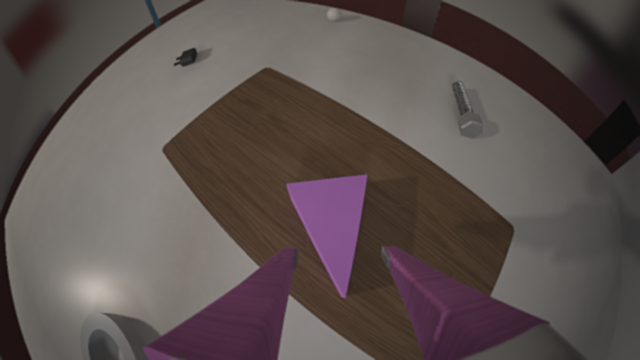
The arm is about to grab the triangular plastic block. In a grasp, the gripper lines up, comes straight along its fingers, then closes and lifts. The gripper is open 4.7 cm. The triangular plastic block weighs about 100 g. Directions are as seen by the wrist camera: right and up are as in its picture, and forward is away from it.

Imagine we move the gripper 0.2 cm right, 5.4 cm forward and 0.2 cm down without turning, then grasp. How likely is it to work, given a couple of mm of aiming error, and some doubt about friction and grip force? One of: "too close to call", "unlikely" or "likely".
too close to call

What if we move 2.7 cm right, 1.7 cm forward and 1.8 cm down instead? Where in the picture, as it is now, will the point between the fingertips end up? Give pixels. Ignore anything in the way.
[377, 268]

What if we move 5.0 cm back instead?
[352, 295]

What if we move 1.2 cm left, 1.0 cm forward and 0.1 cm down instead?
[318, 248]

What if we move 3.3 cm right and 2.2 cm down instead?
[394, 284]

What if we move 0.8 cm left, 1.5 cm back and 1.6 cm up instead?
[327, 230]

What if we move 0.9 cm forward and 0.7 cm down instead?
[339, 258]

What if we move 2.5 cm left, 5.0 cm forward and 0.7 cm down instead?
[302, 241]
